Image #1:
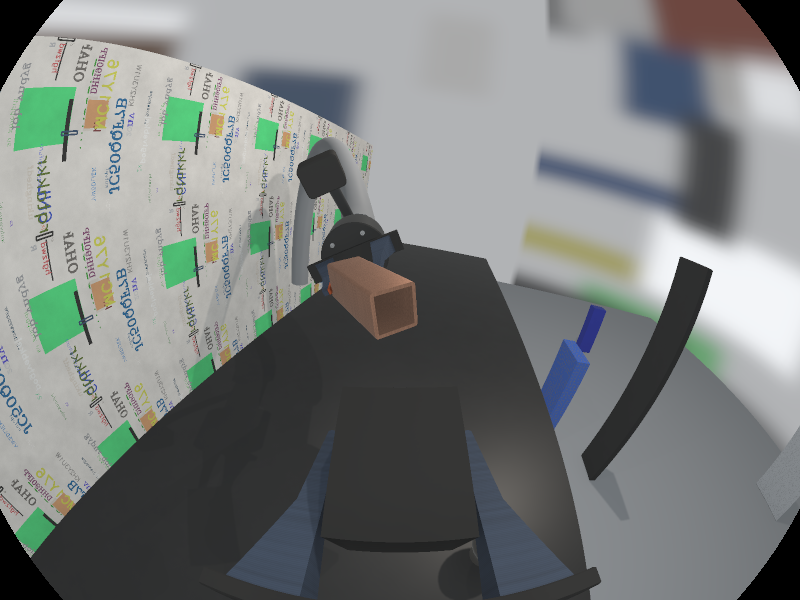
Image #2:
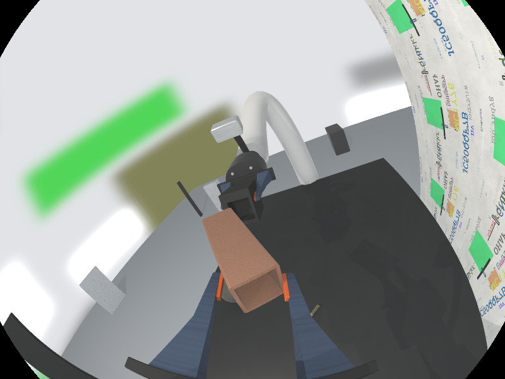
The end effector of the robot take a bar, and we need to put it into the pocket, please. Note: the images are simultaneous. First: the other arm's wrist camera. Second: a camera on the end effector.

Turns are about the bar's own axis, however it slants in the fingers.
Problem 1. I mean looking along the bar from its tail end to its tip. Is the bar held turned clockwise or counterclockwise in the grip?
counterclockwise
